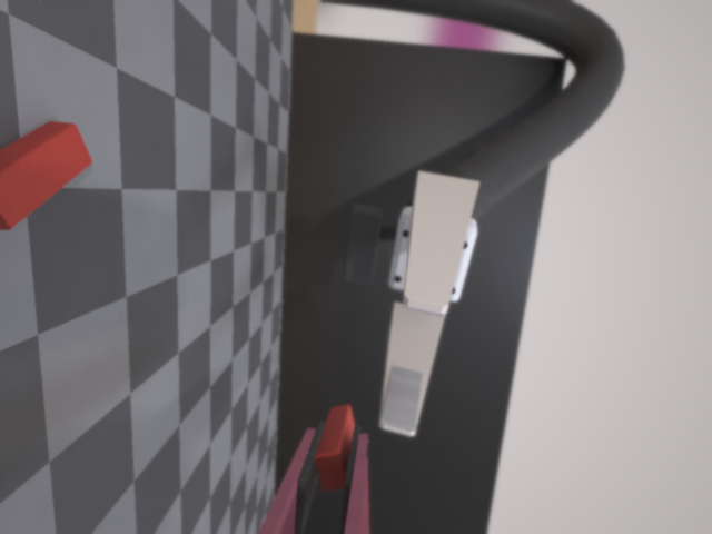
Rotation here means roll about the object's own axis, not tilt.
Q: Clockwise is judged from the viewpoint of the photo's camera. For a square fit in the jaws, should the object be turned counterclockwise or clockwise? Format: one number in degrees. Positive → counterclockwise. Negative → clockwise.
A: -17

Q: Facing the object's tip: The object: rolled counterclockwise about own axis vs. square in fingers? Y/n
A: No

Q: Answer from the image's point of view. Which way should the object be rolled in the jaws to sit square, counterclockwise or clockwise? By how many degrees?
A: Clockwise, 17 deg
